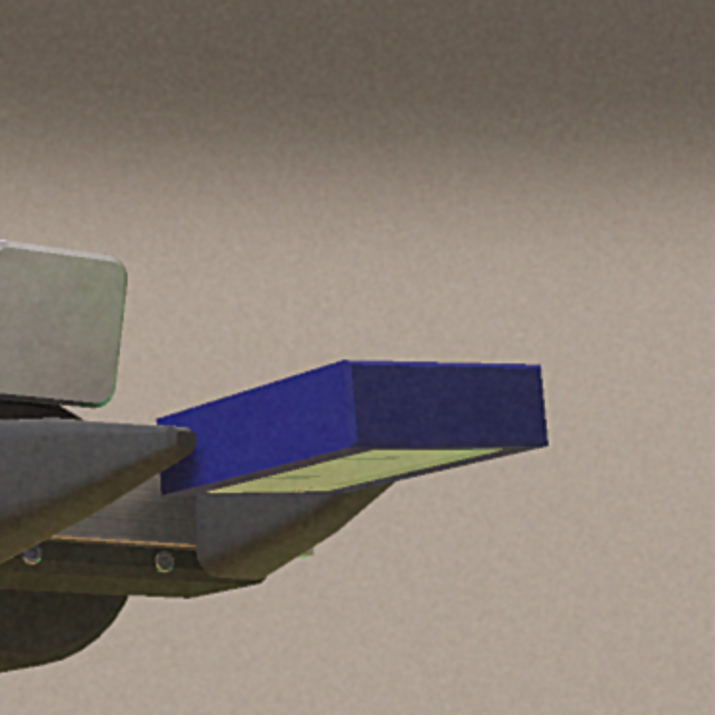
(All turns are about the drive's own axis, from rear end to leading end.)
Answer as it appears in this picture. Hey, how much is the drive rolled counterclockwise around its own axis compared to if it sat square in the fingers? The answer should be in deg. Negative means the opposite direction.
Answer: 5
